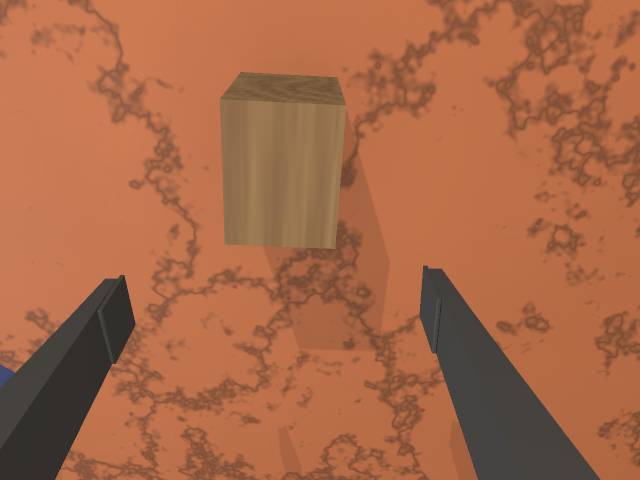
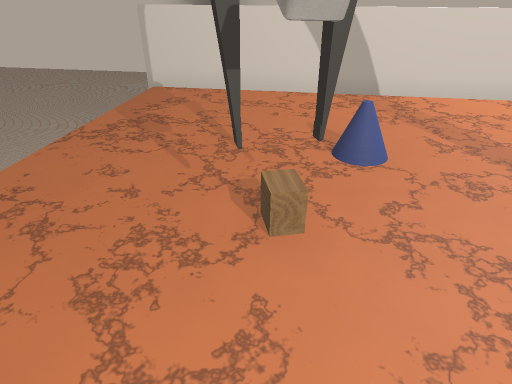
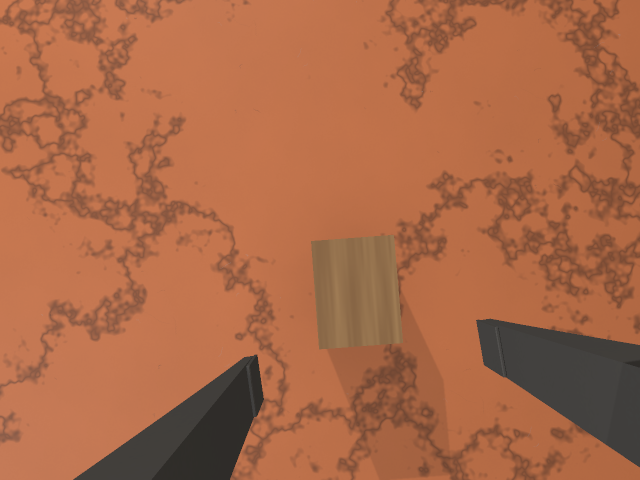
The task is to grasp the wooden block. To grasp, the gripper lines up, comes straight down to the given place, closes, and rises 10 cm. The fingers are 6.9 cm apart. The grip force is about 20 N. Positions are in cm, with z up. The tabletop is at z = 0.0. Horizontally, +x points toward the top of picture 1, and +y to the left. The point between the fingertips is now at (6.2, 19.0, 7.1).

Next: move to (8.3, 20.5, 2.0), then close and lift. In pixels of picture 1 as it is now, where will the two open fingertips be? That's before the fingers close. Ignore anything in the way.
(123, 153) and (347, 146)

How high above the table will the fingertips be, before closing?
2.0 cm

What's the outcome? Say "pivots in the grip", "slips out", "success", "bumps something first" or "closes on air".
success

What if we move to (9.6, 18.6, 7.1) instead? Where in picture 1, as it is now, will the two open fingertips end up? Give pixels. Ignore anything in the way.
(121, 162) and (453, 152)

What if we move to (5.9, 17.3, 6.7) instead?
(205, 299) and (483, 290)

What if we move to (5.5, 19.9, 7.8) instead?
(88, 343) and (386, 334)

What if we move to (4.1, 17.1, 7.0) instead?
(221, 366) and (488, 357)

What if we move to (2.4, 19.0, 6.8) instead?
(157, 409) and (406, 401)

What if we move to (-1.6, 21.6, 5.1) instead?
(112, 461) and (315, 455)

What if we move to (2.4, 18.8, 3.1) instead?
(191, 329) and (393, 323)
